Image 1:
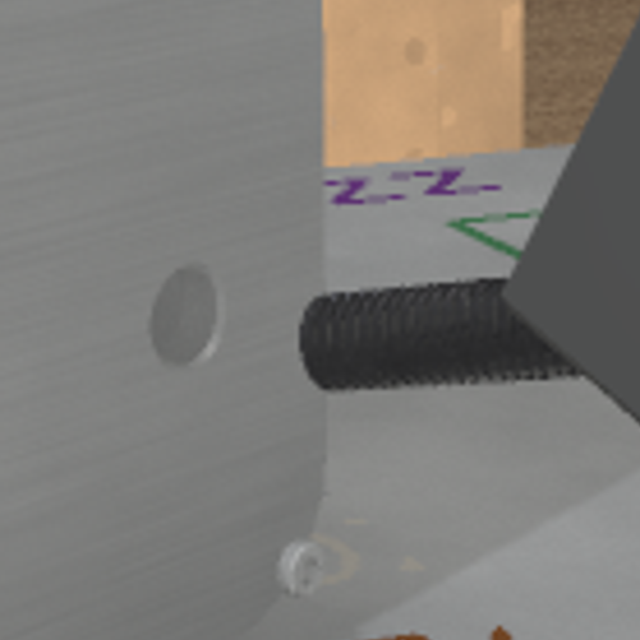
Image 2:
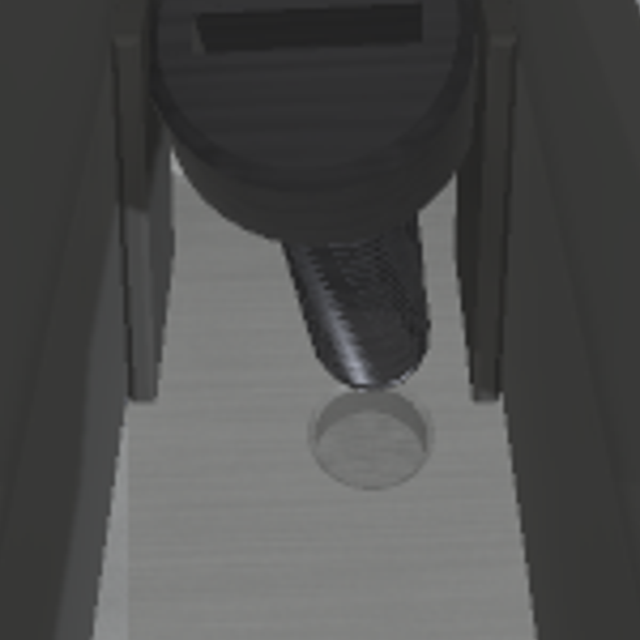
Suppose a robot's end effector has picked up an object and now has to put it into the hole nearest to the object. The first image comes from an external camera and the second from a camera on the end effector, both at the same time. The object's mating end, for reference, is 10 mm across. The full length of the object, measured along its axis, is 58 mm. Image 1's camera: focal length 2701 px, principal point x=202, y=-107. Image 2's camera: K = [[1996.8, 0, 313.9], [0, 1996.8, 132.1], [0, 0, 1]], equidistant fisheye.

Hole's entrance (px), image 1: x=188, y=317
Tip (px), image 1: x=326, y=343
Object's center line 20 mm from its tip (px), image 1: x=494, y=330
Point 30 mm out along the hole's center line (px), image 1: x=413, y=370
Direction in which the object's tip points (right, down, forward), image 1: [-0.77, 0.16, 0.61]
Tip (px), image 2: x=371, y=335
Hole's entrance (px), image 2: x=371, y=432
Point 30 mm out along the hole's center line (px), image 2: x=380, y=255
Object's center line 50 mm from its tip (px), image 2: x=319, y=86
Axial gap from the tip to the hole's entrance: 19 mm
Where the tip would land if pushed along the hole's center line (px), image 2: x=366, y=438
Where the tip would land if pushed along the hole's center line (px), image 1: x=191, y=311
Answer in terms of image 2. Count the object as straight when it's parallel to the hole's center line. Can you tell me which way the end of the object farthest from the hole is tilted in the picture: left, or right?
Left
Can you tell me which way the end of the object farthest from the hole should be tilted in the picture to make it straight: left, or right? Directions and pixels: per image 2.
Right
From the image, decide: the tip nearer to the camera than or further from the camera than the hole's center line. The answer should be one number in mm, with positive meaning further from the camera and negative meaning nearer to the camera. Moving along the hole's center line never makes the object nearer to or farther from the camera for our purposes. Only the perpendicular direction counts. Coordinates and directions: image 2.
-1
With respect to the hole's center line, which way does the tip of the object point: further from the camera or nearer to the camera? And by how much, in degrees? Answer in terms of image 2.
Further, 13 deg
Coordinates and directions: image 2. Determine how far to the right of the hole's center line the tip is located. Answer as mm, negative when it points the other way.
0
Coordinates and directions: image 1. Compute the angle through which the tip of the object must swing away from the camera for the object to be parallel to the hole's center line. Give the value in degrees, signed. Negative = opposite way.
1
